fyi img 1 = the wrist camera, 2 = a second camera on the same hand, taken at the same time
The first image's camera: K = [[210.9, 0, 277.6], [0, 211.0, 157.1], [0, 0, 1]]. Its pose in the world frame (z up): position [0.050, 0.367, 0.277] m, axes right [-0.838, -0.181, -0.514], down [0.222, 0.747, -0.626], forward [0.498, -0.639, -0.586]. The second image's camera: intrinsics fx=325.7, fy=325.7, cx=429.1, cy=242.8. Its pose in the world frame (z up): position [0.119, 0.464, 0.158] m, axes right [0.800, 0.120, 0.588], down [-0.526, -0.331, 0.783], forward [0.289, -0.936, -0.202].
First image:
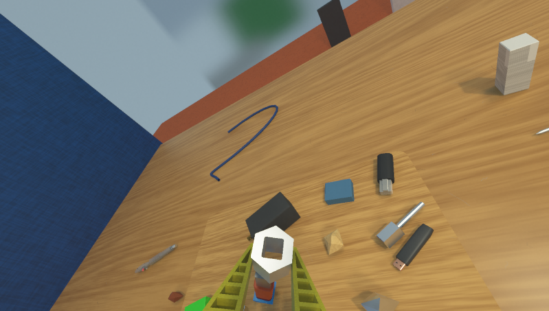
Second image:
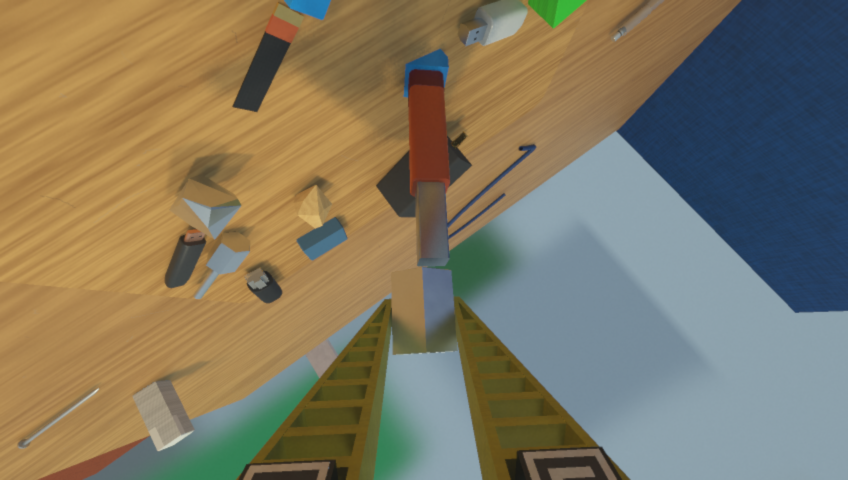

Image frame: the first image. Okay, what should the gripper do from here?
Turn the gripped adapter 3.4° clockwise, as seen from its tail end. Shift the gripped adapter 5.7 mm left and 4.4 mm down in the image. Then push it straight on.

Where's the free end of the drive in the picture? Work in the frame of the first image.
(264, 269)

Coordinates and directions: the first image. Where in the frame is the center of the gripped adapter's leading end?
(272, 261)

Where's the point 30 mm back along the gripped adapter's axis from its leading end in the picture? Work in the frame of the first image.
(272, 249)

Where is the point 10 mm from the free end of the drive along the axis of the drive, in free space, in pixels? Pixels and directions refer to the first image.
(264, 266)

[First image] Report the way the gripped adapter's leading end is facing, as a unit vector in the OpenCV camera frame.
[-0.03, 0.65, 0.76]

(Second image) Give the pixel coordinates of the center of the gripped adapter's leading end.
(420, 275)

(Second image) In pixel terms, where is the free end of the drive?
(432, 262)

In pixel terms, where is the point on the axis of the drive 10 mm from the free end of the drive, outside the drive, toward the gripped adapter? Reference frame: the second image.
(433, 285)

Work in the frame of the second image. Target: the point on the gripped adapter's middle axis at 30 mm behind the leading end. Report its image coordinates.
(424, 346)

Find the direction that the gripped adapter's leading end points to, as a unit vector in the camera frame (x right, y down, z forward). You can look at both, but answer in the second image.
[-0.06, -0.94, 0.33]

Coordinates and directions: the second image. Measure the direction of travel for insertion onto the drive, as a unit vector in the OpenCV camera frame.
[-0.04, -0.94, 0.33]

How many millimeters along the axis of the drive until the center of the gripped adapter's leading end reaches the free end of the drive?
4.3 mm

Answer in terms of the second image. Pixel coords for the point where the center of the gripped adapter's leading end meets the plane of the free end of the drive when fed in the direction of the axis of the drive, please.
(420, 265)

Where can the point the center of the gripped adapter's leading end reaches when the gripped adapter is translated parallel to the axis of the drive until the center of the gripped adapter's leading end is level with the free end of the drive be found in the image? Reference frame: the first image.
(272, 263)

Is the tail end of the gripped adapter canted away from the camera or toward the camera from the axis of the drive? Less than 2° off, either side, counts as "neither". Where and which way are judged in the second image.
neither

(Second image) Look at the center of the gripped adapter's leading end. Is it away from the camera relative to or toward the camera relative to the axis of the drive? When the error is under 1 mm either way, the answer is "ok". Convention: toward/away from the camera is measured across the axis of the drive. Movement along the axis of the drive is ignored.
away
